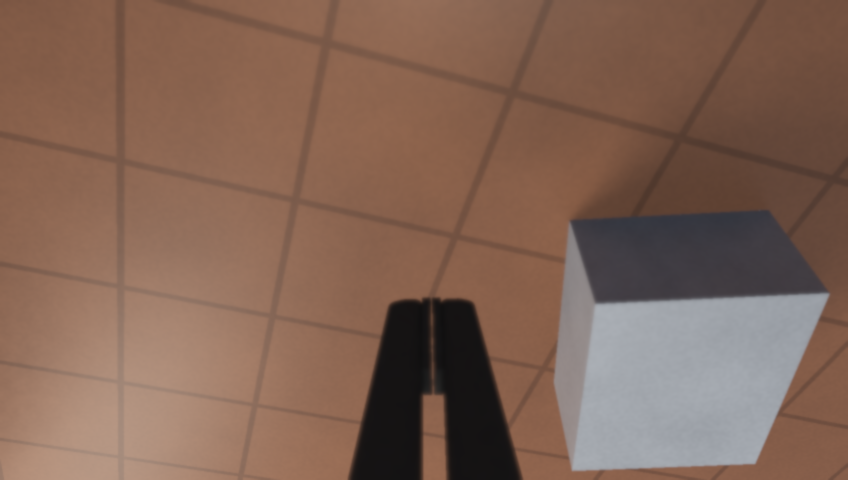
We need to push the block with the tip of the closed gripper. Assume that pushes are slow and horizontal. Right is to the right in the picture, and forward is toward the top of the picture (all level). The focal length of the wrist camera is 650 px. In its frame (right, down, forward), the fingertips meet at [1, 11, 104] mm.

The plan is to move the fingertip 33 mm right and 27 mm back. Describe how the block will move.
It slides, and turns counterclockwise by about 25° (seen from above).

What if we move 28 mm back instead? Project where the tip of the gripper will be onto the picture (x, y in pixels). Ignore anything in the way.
[430, 415]

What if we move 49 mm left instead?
[125, 309]

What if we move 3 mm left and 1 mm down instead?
[412, 305]
